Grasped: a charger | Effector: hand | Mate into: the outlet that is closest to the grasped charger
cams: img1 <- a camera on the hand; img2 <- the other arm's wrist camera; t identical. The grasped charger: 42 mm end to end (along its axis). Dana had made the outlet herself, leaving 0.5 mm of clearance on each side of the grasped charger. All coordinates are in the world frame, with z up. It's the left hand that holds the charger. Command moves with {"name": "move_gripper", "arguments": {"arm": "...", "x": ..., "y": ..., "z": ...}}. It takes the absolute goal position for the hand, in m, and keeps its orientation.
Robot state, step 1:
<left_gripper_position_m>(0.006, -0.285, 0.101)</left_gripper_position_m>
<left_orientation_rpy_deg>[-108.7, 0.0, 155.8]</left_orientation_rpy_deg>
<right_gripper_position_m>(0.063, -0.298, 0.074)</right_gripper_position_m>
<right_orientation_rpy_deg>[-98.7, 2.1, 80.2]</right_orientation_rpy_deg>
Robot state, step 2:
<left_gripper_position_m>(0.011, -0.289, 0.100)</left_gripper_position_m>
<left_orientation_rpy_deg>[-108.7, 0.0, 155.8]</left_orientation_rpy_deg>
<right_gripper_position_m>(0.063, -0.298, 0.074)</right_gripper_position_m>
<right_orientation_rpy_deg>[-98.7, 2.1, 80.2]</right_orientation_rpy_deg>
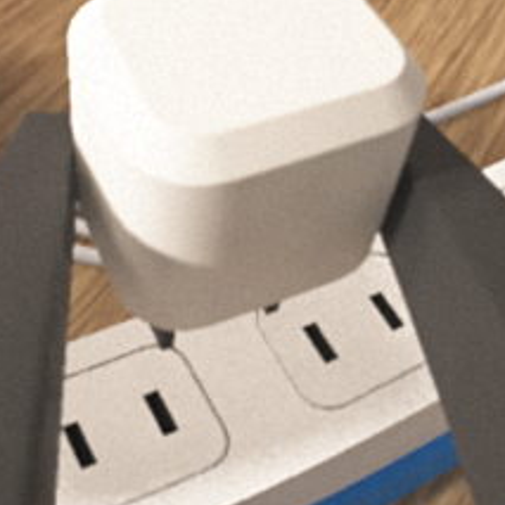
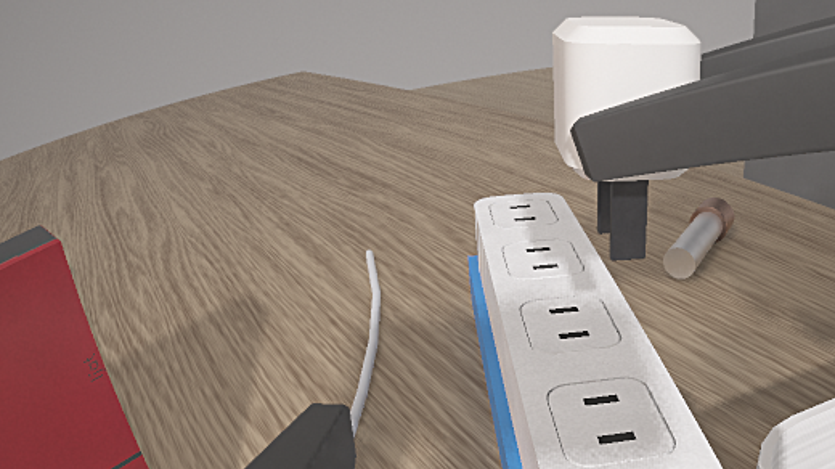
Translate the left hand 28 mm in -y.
{"name": "move_gripper", "arguments": {"arm": "left", "x": 0.011, "y": -0.317, "z": 0.100}}

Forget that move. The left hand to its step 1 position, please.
{"name": "move_gripper", "arguments": {"arm": "left", "x": 0.006, "y": -0.285, "z": 0.101}}
